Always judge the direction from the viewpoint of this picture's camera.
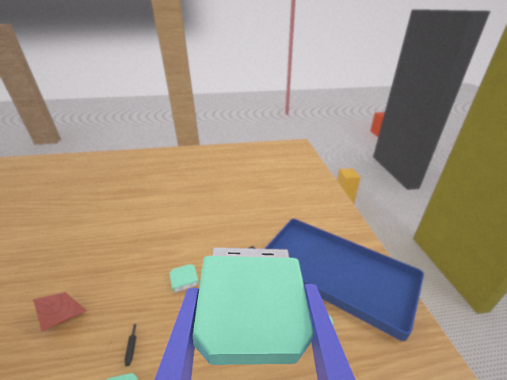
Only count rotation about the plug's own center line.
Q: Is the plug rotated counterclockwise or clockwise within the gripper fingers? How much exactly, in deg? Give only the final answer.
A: 6° clockwise
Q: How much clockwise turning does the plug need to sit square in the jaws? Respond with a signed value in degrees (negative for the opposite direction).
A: -6
